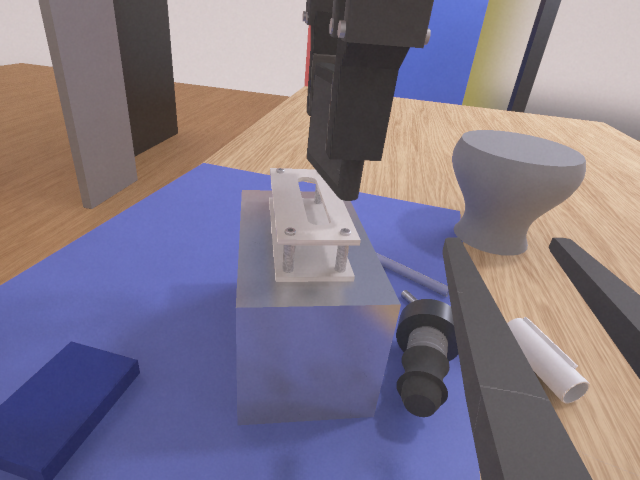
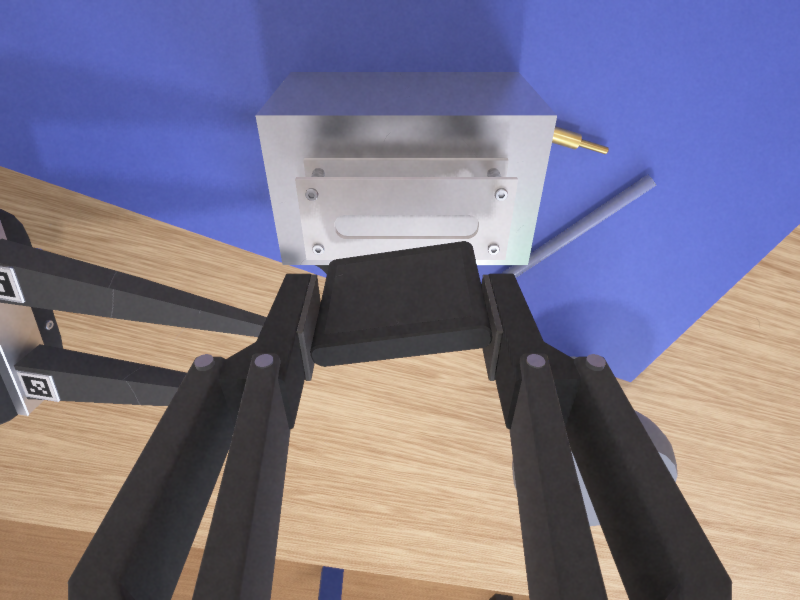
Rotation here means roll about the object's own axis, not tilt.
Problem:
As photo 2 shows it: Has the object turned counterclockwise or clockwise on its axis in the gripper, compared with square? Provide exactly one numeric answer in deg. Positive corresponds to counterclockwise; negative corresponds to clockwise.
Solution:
10

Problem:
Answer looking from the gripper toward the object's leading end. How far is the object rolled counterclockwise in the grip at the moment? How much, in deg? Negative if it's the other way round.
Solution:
10
